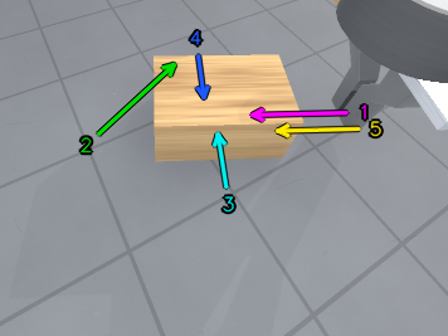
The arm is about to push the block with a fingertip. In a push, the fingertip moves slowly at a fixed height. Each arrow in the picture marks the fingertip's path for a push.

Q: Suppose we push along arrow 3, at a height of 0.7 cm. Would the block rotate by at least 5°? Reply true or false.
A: false
